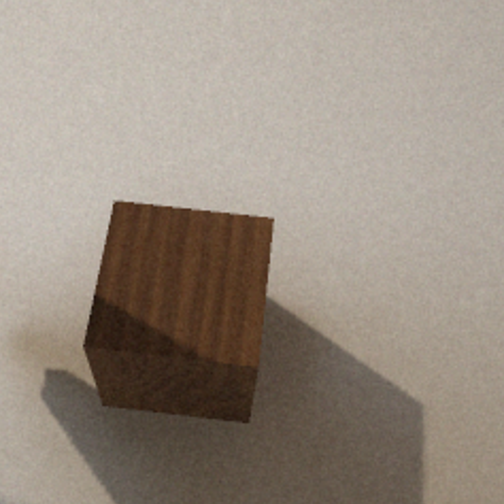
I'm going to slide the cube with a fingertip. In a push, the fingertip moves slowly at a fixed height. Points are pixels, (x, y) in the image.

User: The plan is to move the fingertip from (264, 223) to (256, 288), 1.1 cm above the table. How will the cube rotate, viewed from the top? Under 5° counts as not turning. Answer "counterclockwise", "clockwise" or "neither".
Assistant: clockwise

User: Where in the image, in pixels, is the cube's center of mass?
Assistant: (184, 316)

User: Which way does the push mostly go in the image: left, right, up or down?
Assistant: down
